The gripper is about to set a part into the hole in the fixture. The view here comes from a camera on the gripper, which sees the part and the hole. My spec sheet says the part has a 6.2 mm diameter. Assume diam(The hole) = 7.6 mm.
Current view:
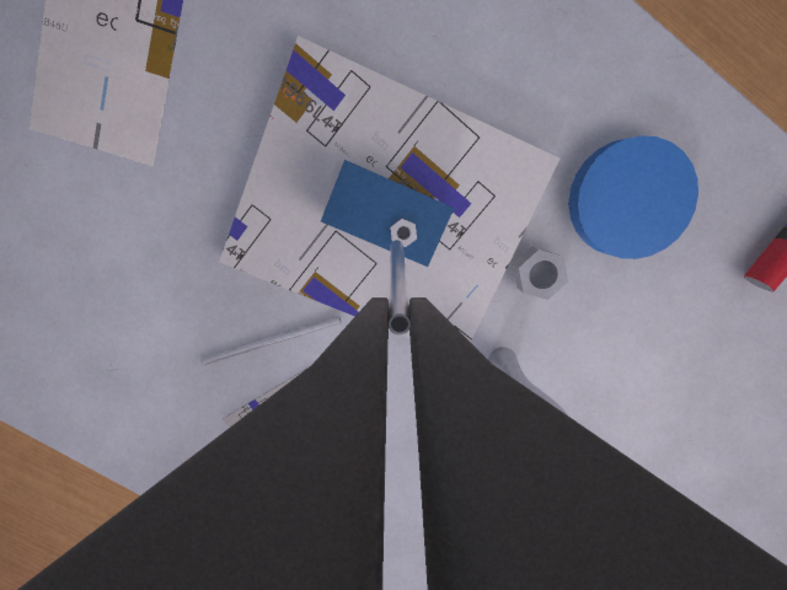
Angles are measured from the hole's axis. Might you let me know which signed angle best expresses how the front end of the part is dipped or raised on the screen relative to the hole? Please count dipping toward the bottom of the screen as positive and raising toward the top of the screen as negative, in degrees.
-4°
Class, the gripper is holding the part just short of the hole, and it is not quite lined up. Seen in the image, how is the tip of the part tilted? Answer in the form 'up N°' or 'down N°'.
up 4°
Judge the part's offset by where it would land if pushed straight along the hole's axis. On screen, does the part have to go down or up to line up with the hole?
Up
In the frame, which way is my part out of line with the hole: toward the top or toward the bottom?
bottom
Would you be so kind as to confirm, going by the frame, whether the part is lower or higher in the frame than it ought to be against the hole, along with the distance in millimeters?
Lower, 2 mm
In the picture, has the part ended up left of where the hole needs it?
Yes
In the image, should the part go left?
No
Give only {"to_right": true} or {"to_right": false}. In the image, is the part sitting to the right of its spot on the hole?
{"to_right": false}
